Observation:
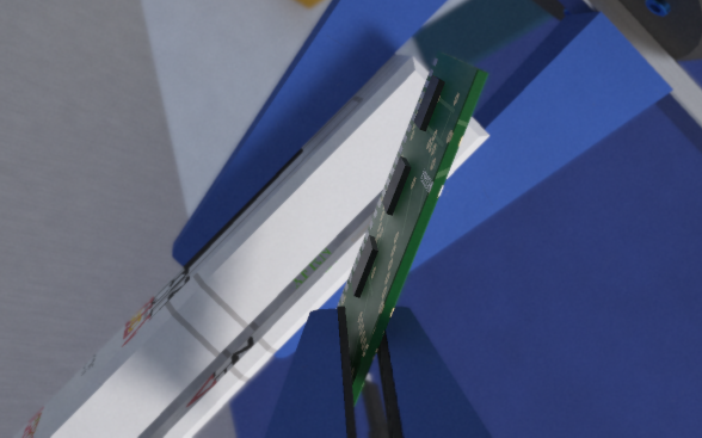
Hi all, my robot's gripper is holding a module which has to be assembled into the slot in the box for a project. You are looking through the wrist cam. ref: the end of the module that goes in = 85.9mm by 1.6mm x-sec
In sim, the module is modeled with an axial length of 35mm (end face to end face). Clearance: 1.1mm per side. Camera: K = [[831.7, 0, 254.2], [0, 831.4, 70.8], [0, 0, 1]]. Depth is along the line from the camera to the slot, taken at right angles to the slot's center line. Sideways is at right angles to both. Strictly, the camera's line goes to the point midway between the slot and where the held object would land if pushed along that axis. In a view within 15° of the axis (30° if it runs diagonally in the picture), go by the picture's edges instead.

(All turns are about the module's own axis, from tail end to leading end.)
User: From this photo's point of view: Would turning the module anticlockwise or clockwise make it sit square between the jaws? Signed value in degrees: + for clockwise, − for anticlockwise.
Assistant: -24.0

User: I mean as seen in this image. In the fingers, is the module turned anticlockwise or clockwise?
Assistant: Clockwise

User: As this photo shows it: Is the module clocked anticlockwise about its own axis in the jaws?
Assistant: No

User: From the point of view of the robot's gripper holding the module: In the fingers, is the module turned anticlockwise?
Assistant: No
